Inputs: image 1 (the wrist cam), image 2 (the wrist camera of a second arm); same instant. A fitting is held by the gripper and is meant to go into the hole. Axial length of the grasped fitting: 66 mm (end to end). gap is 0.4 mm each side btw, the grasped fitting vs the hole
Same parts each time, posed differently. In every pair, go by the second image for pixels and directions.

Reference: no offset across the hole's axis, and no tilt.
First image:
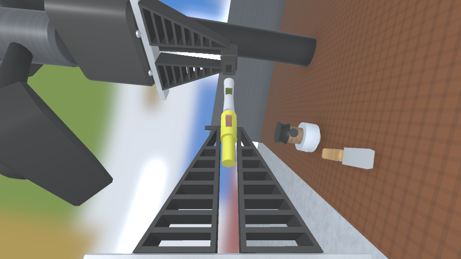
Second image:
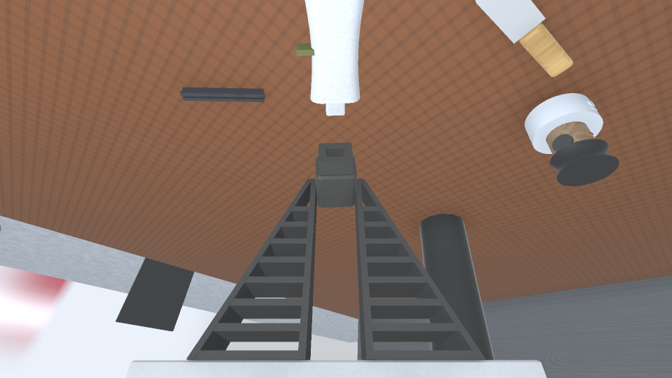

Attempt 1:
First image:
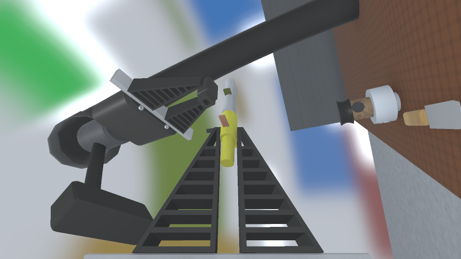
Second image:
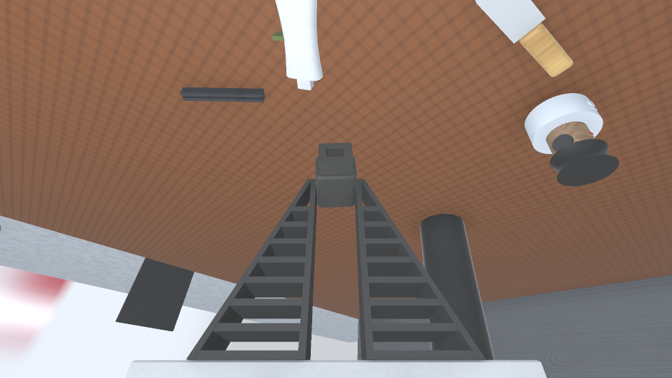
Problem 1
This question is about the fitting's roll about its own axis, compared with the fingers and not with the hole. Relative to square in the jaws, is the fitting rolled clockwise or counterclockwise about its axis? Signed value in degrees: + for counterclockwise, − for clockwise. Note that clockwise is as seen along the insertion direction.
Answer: +15
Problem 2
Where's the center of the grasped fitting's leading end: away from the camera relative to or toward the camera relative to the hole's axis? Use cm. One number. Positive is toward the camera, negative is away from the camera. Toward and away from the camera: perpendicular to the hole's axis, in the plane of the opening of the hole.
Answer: -3.27
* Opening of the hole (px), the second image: (335, 152)

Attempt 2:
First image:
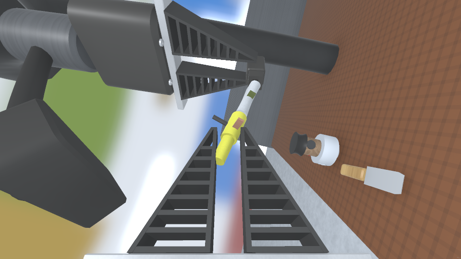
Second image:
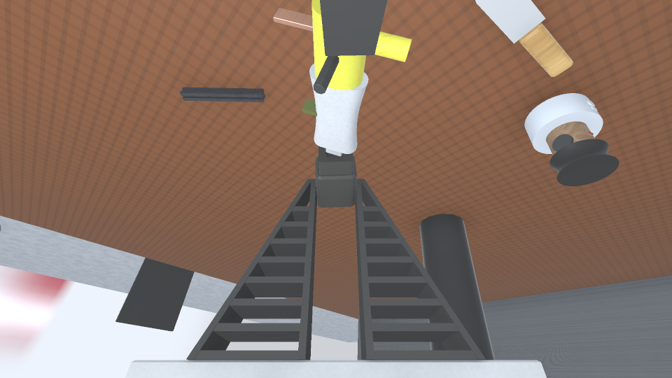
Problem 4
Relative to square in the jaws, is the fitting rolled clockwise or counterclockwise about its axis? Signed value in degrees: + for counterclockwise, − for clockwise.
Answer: -20
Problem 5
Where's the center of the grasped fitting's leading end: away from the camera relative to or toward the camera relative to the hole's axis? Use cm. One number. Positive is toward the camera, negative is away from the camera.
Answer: +0.01
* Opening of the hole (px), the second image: (335, 152)

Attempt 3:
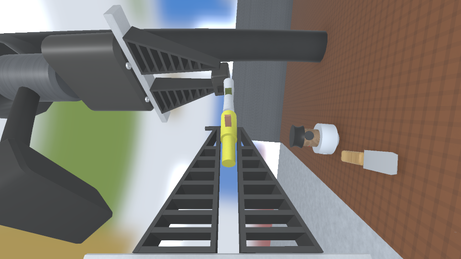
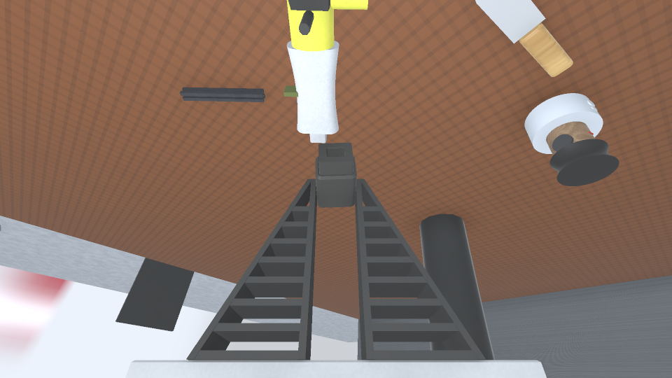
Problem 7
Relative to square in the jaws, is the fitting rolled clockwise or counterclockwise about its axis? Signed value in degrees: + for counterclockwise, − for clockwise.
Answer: +2
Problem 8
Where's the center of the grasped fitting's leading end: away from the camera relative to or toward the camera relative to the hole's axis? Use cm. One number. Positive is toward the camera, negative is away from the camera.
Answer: -0.72
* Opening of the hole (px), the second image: (335, 152)
